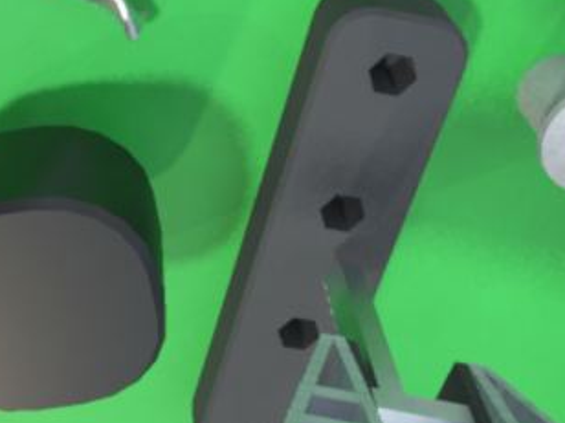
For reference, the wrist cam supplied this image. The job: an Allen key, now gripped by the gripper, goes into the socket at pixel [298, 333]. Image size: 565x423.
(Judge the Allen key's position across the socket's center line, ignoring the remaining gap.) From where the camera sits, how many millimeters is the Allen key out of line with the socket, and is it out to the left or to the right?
10.8 mm, to the right
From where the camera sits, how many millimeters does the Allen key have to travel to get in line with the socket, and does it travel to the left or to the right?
10.8 mm, to the left
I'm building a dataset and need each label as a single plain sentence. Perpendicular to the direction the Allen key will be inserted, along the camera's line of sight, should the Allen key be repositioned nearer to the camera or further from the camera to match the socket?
It should be repositioned further from the camera.
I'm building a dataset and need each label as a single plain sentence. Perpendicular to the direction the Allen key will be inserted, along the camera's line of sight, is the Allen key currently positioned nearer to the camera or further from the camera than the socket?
It is positioned nearer to the camera.
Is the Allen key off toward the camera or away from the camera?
toward the camera
